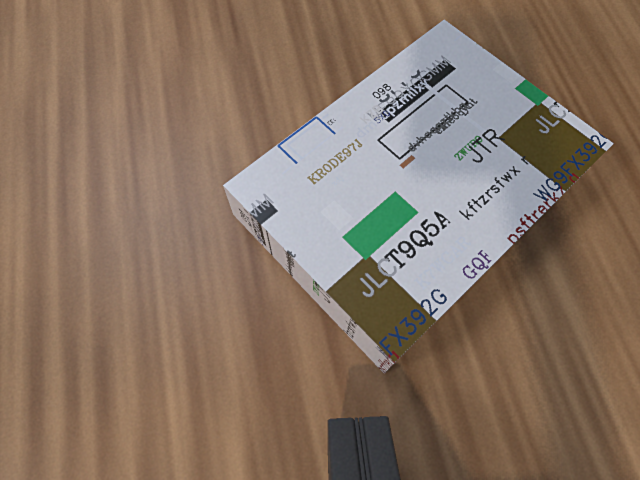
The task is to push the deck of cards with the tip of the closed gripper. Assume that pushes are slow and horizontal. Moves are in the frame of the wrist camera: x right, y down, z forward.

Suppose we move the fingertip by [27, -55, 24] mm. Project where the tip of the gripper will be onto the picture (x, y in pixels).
[445, 212]

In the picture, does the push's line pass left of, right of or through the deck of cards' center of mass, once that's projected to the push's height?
Right of it

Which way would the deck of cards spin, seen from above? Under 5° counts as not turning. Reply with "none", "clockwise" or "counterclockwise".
counterclockwise
